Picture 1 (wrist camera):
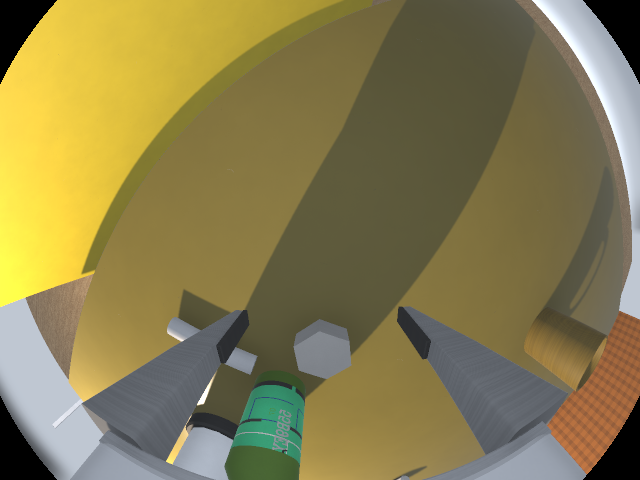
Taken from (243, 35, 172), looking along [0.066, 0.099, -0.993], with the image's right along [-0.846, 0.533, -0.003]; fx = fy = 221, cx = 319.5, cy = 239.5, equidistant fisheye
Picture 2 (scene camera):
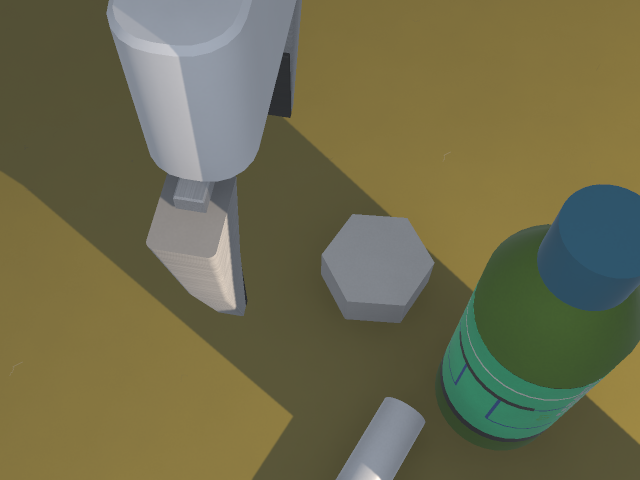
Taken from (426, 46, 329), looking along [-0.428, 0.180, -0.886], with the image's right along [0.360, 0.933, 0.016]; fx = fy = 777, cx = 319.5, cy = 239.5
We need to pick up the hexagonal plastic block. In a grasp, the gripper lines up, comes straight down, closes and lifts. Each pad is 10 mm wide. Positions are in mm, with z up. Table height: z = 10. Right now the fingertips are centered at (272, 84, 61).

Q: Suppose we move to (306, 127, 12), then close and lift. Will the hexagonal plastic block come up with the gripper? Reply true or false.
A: true

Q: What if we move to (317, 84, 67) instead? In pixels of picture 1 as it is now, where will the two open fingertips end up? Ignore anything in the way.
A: (196, 347) and (331, 357)

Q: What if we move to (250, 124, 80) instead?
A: (318, 372) and (461, 352)
